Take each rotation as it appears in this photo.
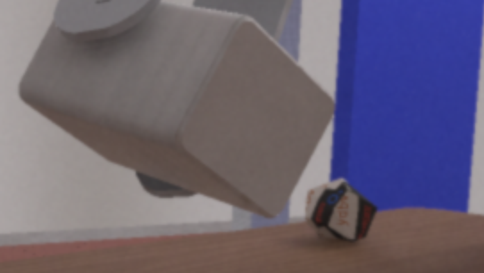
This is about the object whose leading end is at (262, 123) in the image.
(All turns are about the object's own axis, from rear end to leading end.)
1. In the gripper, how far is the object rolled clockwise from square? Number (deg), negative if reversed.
-21
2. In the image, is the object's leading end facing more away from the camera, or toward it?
Toward
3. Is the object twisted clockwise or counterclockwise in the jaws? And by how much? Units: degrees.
Counterclockwise, 21 degrees
